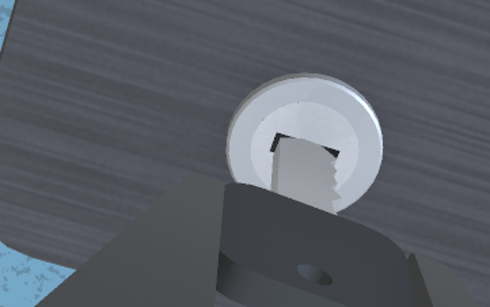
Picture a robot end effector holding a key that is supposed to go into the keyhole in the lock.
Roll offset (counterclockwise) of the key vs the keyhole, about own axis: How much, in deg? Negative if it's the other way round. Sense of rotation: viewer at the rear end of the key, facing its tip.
-3
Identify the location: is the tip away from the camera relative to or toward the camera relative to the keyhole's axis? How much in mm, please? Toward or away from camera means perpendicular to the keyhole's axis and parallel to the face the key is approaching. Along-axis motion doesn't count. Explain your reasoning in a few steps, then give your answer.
Tip at (307, 150), keyhole at (304, 151)
Gap along the axis ≈ 1.4 mm
Pushed straight in, it lands at (307, 146)
Its miss has a component of 4.7 px toward the camera
Scale that way ≈ 6.58 px/mm
Offset = 4.7 / 6.58 = 0.7 mm
Final answer: toward, 0.7 mm
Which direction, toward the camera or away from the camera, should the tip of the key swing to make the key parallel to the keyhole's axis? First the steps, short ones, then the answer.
If it were straight, the key would be seen about 27° from end-on
It's seen about 20° from end-on
Its rear end leans 27 - 20 = 7° toward the camera, so its tip points away from the camera
Final answer: toward
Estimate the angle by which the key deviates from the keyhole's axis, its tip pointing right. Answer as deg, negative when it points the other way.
1
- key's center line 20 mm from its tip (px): (307, 208)
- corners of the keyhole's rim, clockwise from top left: (276, 132), (340, 150), (332, 169), (269, 151)
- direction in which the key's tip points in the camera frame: [0.03, -0.19, 0.98]
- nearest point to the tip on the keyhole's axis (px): (305, 155)
